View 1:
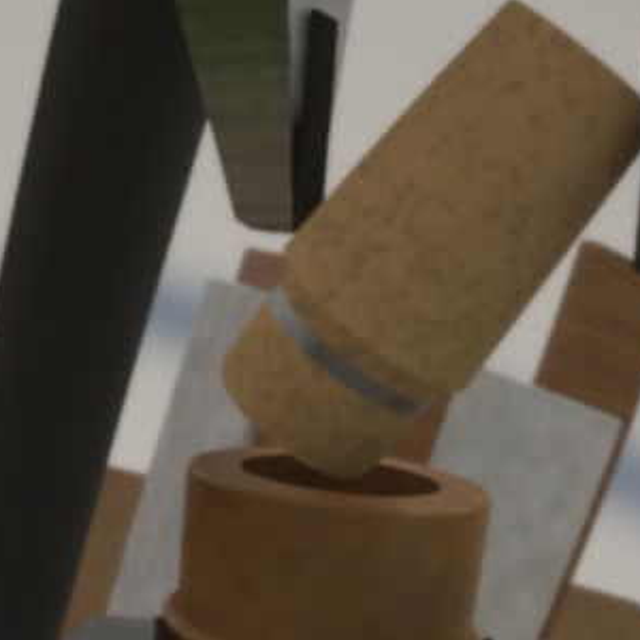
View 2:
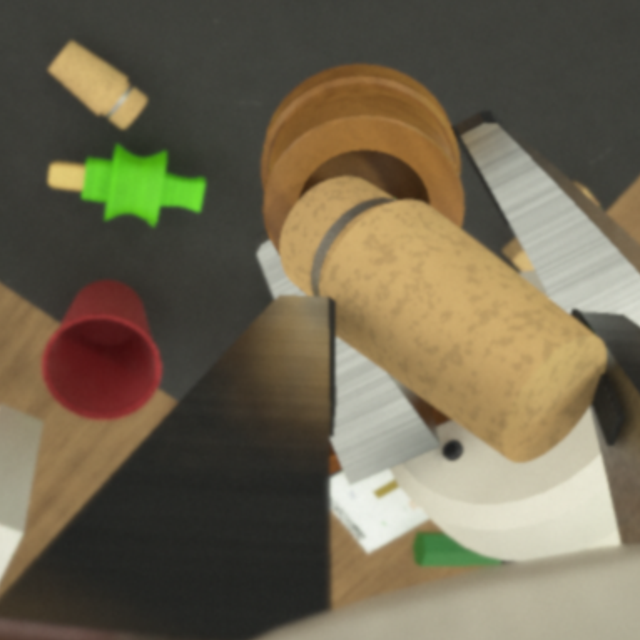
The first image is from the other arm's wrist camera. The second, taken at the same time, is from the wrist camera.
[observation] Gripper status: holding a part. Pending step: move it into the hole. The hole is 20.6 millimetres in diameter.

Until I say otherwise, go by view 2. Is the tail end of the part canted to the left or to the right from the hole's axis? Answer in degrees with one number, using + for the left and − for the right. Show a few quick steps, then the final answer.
Tip at [330, 232]
30 mm back along its center line: [465, 332]
If it were straight, that would be at [329, 349]
The difference has a component of 139.6 px to the right
At about 8.22 px/mm, that's 139.6 / 8.22 = 17.0 mm
Its tail end leans asin(17.0 / 30) = 35° that way, so its tip points to the left
Answer: -35

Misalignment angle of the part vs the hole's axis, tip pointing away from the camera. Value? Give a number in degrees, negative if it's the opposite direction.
-4

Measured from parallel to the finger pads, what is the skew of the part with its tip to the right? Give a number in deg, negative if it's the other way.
-35

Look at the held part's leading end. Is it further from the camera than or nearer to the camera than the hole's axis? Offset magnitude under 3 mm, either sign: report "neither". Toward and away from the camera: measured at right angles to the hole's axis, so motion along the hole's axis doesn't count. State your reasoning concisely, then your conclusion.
View 2: tip at [330, 232], hole at [364, 211]
View 1: tip at [295, 416], hole at [340, 473]
Let g be the gap along the axis, d the offset away from view 2's camera, and s the offset to the right in view 2
s ≈ -5.2 mm
In view 2 it looks 2.8 mm out along the axis: 0.44 g + 0.9 d + 0.04 s = 2.8
In view 1 it looks 5.3 mm out along the axis: 0.98 g - 0.16 d - 0.06 s = 5.3
Solving: g = 5.2 mm, d = 0.8 mm
Answer: neither
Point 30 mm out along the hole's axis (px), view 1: [370, 178]
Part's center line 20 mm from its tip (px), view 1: [416, 266]
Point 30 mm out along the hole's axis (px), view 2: [371, 318]
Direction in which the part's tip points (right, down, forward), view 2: [-0.56, -0.51, 0.66]
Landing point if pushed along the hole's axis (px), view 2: [330, 217]
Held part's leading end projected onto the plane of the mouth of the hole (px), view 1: [290, 466]
